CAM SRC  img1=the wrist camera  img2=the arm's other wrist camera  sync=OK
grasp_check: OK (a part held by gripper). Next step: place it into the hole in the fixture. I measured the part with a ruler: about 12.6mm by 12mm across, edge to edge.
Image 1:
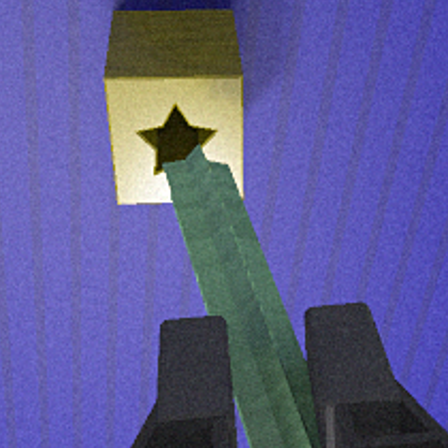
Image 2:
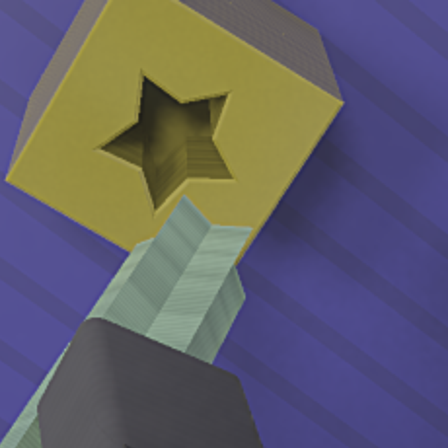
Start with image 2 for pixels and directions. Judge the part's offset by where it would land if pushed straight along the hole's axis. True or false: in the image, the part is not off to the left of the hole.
True
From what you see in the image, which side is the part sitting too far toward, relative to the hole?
The right
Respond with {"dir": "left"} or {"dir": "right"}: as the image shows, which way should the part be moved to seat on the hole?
{"dir": "left"}
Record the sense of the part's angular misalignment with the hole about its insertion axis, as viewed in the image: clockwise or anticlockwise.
clockwise
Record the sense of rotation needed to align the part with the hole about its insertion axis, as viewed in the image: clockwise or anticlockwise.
anticlockwise
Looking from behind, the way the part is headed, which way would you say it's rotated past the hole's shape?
Clockwise.
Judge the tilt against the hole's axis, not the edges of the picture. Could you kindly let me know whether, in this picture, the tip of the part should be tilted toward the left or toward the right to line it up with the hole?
The tip should be tilted toward the left.
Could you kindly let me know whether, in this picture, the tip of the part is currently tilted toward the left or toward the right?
The tip is tilted toward the right.
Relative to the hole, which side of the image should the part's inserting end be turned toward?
Left
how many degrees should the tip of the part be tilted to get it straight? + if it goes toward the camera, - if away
-4°
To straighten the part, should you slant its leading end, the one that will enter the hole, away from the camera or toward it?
away
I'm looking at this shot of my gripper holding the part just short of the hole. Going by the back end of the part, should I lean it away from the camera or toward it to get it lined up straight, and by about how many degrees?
Toward the camera, 4°
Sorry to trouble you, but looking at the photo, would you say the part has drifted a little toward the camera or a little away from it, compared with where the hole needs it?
away
